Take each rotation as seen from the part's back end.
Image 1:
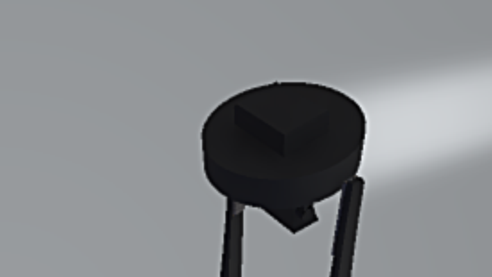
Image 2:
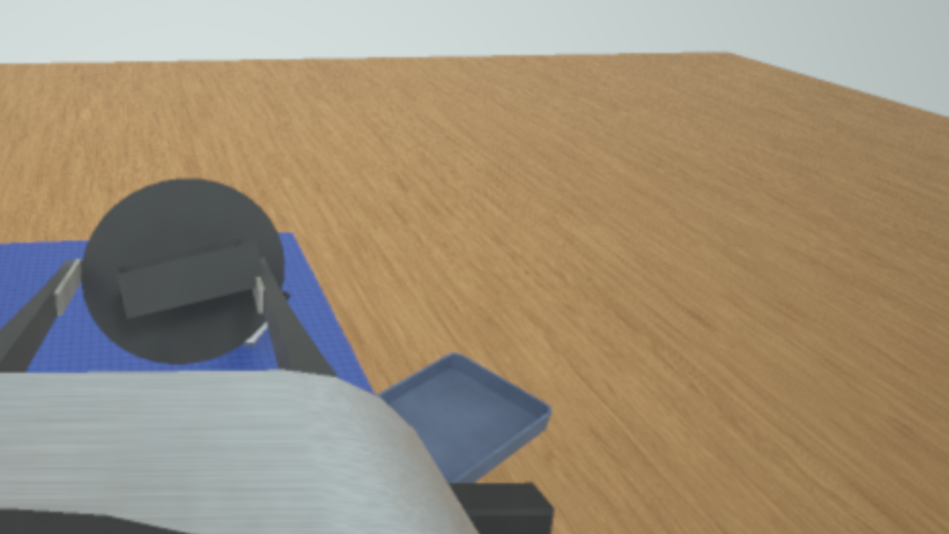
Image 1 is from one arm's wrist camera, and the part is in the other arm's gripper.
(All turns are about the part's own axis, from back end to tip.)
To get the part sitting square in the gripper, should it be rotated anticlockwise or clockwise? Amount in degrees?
clockwise, 12.2°
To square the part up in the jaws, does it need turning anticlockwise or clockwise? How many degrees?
clockwise, 12.2°
